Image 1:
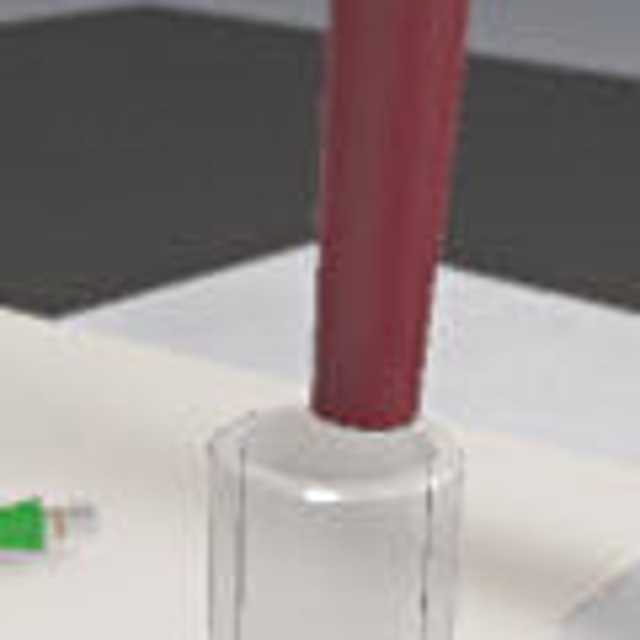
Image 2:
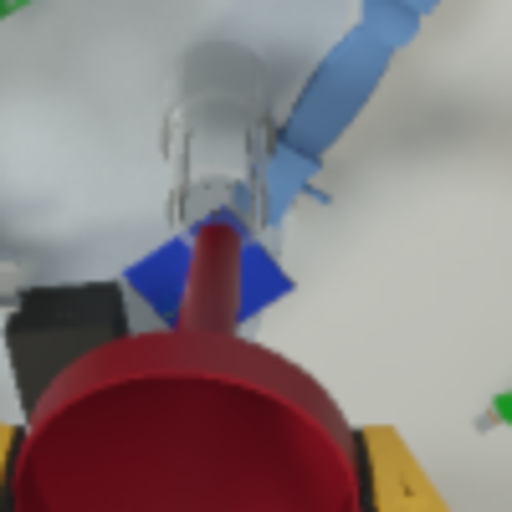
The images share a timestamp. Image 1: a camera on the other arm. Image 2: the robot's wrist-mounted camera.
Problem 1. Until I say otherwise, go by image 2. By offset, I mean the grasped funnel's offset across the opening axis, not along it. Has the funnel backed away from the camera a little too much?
Yes
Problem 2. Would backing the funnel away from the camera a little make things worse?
Yes
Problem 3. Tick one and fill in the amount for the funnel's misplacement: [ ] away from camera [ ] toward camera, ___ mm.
Away from camera, 7 mm
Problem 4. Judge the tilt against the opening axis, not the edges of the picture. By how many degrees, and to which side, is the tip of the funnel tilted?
3° to the right
